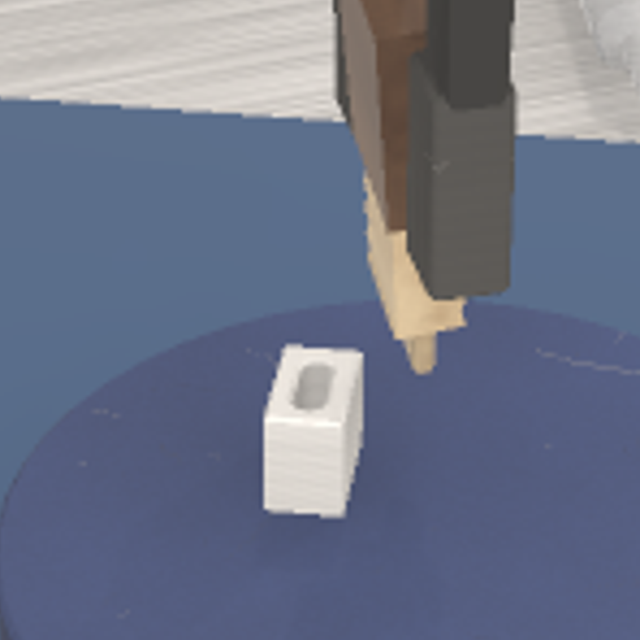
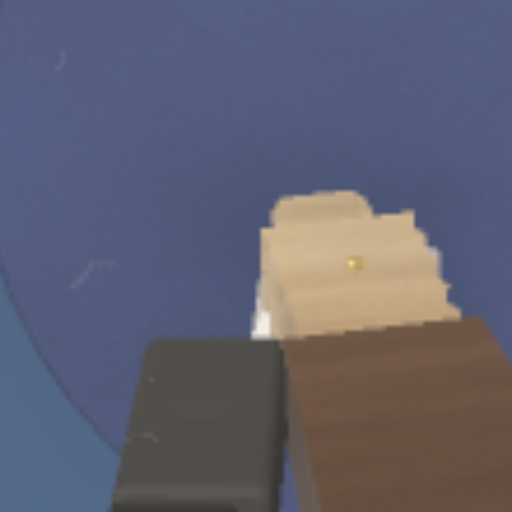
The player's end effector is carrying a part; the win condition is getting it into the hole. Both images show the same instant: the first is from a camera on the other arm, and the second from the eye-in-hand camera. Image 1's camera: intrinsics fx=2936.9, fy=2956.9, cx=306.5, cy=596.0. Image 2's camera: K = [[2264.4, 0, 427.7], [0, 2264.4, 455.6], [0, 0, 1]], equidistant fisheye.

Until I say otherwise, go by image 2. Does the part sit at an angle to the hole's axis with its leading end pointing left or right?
Left
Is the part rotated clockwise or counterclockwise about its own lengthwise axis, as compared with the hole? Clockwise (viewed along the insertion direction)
Counterclockwise
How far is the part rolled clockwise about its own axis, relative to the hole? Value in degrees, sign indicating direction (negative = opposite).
-22
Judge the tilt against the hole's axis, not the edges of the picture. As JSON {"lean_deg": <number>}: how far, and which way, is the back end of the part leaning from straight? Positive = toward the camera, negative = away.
{"lean_deg": -4}
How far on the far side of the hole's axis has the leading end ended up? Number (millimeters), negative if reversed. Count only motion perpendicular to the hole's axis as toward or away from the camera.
-10.9
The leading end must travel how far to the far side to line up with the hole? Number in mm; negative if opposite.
+10.9
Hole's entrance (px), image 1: [313, 383]
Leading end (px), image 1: [417, 349]
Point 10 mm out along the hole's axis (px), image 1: [312, 297]
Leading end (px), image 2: [317, 205]
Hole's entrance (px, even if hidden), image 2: [345, 326]
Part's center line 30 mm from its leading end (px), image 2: [401, 425]
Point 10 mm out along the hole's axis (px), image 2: [341, 387]
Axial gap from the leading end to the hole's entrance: 1.1 mm
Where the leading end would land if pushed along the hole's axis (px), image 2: [318, 199]
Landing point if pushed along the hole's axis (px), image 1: [417, 358]
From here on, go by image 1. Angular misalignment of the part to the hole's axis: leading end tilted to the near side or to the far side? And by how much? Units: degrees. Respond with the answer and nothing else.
Far side, 14°
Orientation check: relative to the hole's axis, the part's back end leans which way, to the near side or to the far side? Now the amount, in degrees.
Near side, 14°
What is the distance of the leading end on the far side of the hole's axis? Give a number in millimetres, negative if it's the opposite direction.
+4.5
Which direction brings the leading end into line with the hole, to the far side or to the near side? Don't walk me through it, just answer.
Near side
